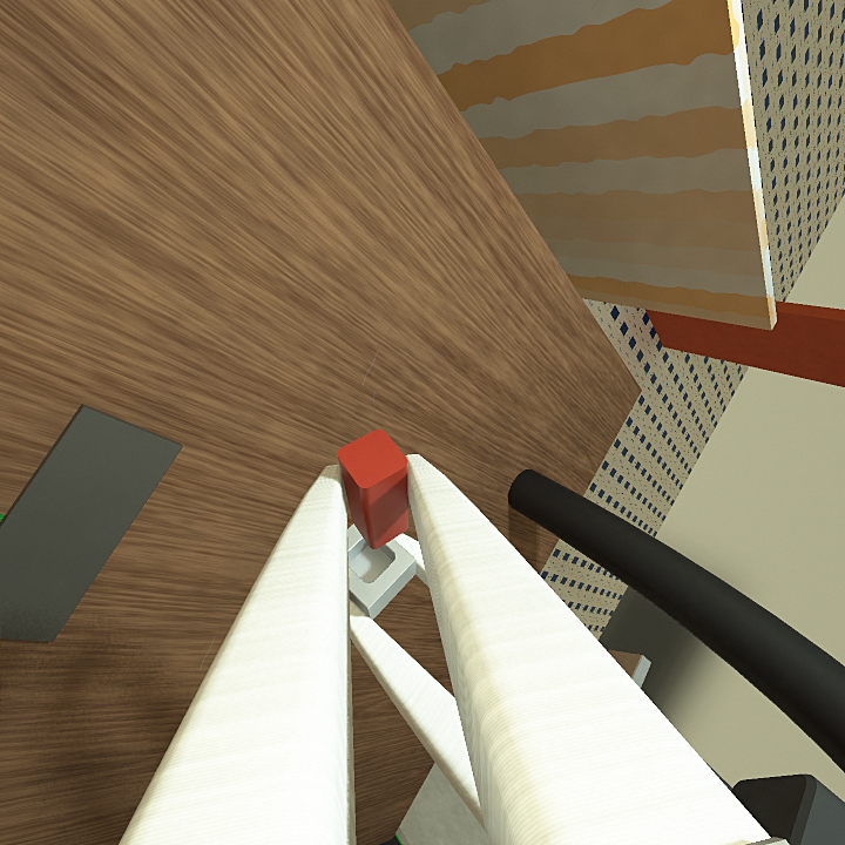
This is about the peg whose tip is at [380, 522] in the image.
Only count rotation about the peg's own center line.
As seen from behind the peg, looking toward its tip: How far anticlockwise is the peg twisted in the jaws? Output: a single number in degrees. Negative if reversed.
25.3
